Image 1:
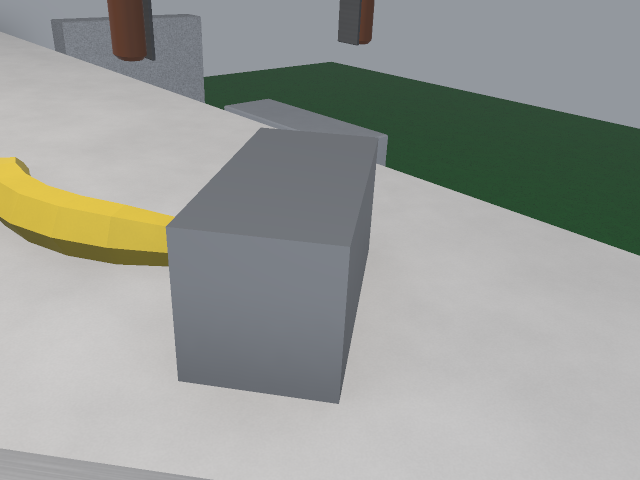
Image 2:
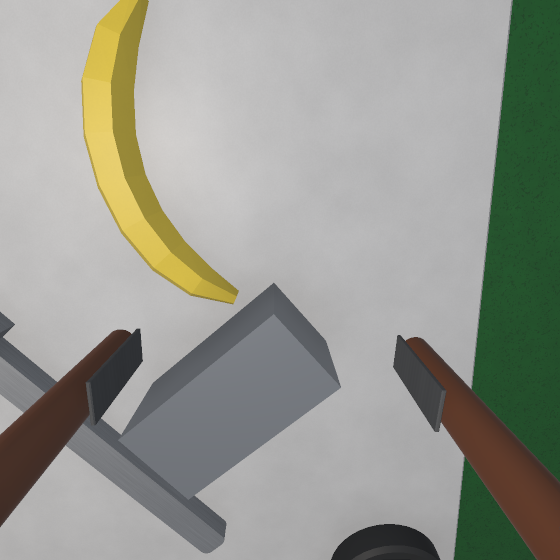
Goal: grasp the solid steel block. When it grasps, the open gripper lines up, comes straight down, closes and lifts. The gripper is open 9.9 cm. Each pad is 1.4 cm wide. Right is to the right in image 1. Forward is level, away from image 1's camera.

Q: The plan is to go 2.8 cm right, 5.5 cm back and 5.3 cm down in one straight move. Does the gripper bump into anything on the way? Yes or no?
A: Yes
